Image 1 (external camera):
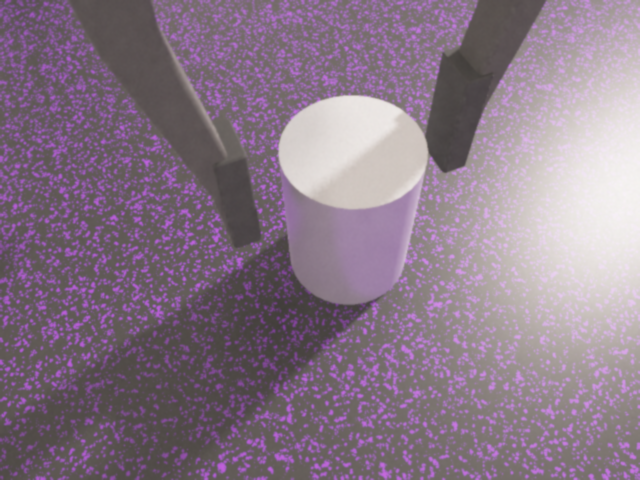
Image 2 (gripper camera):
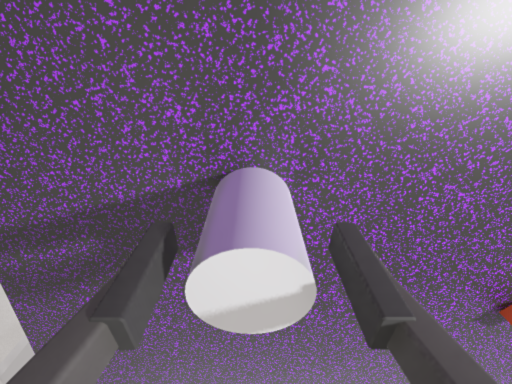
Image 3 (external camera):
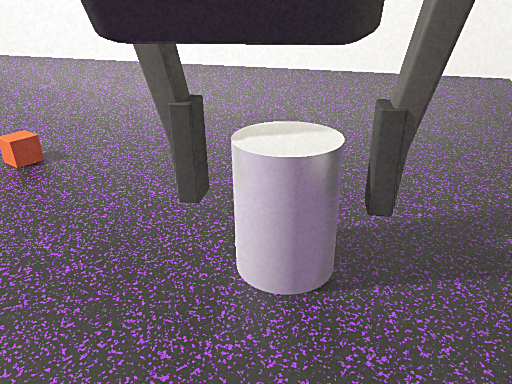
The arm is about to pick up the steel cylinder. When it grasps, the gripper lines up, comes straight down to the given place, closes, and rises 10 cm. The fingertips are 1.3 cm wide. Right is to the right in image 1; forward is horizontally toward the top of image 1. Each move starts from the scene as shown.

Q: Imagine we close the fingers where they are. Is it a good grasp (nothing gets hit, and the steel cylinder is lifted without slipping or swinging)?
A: Yes.

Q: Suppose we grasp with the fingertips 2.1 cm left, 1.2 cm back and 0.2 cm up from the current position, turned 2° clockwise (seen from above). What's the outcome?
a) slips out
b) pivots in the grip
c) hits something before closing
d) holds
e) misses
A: c

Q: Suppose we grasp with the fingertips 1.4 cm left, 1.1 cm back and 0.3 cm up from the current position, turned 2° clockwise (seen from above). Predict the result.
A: A finger hits the steel cylinder on the way in.

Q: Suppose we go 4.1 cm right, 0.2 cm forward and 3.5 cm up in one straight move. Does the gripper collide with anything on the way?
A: Yes.

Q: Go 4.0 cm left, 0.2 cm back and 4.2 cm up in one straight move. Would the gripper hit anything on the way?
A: Yes.

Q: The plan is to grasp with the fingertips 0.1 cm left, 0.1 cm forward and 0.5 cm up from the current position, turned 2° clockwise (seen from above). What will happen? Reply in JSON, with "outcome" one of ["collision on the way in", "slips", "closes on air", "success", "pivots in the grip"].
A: {"outcome": "success"}
